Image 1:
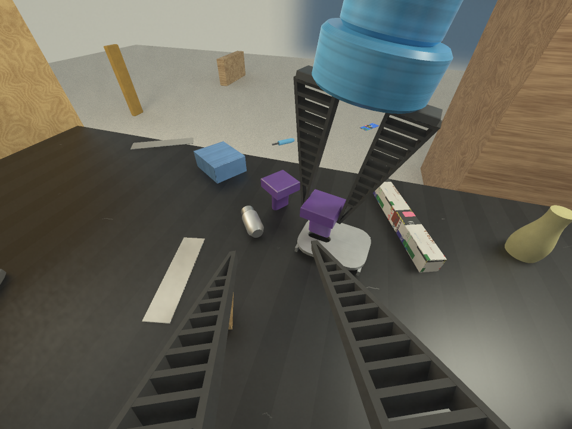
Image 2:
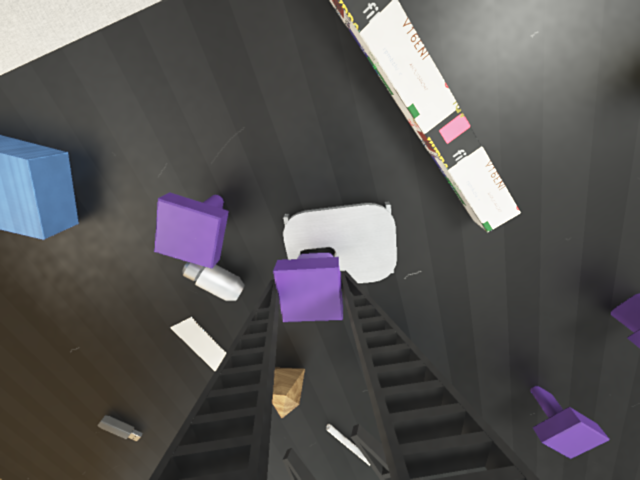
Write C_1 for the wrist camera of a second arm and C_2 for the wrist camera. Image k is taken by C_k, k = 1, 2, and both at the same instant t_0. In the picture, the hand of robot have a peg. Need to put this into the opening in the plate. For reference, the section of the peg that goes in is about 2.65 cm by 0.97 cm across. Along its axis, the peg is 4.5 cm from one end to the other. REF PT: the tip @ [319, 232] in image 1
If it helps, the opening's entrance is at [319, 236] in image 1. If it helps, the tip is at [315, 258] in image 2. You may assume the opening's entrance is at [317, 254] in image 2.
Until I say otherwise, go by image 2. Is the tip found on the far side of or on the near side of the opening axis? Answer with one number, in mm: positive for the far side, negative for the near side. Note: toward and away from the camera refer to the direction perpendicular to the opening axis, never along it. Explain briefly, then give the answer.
Image 2: tip at [315, 258], opening at [317, 254]
Image 1: tip at [319, 232], opening at [319, 236]
Let g be the gap along the axis, d the offset away from image 2's camera, and s the offset to the right in image 2
s ≈ -1.1 mm
In image 2 it looks 2.9 mm out along the axis: 0.49 g + 0.87 d = 2.9
In image 1 it looks 4.6 mm out along the axis: 0.68 g - 0.64 d - 0.36 s = 4.6
Solving: g = 6.1 mm, d = -0.1 mm
=> -0.1
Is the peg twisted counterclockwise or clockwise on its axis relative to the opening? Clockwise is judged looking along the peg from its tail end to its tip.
Clockwise
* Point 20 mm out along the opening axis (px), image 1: [321, 224]
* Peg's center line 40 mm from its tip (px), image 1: [323, 206]
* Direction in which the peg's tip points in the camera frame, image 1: [-0.02, 0.73, 0.68]
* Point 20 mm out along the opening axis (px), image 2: [315, 269]
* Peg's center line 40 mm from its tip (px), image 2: [310, 291]
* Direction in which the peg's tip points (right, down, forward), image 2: [0.05, -0.43, 0.90]
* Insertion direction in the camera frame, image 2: [0.05, -0.43, 0.90]
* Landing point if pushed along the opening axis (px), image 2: [315, 254]
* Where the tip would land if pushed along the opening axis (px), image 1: [318, 235]
